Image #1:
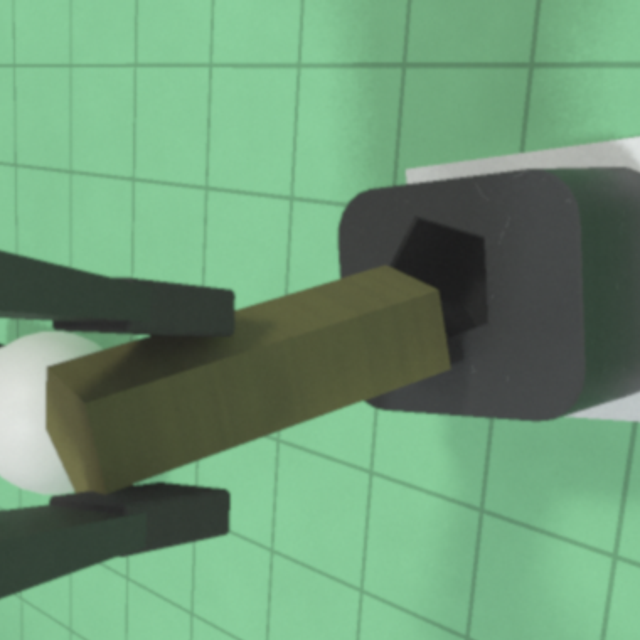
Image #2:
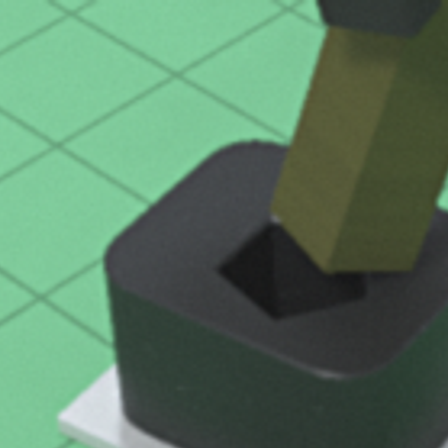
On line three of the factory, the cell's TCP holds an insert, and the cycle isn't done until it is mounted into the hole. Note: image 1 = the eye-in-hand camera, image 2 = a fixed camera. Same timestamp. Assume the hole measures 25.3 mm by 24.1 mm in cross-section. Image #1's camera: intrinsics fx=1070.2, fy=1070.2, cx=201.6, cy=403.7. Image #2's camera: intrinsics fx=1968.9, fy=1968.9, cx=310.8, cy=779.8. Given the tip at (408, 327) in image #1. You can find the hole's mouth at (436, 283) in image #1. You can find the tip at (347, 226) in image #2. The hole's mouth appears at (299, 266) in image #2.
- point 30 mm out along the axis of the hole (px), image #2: (294, 104)

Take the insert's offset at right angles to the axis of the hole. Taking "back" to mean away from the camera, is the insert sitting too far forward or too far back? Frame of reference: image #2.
too far back

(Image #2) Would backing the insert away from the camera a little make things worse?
Yes
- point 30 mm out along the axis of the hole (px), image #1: (333, 297)
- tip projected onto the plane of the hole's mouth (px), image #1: (422, 324)
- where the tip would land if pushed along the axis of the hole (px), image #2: (347, 248)
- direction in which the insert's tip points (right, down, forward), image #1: [0.86, -0.29, 0.42]

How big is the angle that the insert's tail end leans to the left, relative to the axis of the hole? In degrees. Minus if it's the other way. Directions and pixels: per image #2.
-16.4

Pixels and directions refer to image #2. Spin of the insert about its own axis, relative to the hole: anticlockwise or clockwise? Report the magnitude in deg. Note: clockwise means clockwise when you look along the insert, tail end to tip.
clockwise, 0.7°

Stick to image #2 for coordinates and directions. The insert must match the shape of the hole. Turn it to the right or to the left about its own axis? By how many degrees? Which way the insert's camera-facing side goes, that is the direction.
right, 0.7°
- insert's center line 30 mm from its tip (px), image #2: (403, 68)
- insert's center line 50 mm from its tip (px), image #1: (187, 400)

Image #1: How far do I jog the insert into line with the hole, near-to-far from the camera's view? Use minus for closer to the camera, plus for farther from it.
-4.9 mm

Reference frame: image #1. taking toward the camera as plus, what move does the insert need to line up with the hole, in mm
+4.9 mm
